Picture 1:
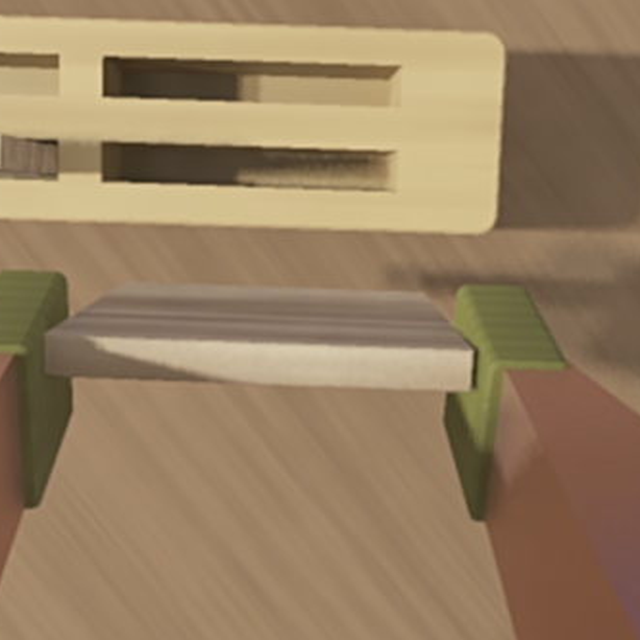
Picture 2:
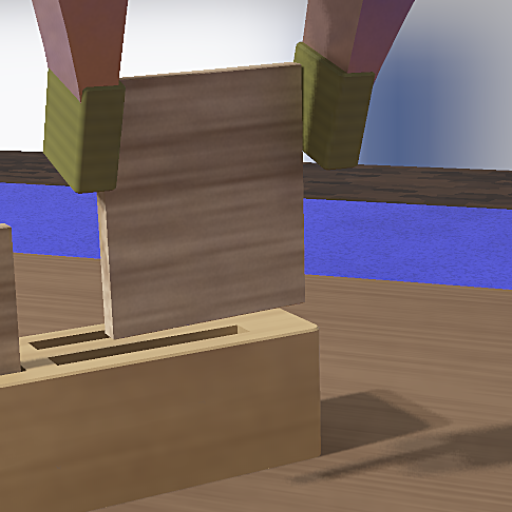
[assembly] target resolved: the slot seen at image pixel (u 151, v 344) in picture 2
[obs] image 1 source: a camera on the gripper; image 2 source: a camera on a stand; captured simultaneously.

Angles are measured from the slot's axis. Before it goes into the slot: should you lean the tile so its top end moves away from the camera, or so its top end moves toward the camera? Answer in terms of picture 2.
away
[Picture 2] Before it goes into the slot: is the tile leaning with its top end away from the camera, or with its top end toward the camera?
toward
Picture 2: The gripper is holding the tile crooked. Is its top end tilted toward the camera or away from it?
toward
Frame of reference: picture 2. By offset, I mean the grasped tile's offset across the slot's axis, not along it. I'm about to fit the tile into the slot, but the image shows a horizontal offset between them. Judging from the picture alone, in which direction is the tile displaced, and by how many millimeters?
Right, 11.9 mm.
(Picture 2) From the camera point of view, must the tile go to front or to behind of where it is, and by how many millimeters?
To behind, 15.8 mm
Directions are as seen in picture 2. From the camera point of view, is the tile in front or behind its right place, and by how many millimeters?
In front, 15.8 mm
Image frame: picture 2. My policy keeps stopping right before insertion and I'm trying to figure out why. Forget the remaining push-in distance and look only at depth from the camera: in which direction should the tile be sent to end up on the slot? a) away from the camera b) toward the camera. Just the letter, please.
a
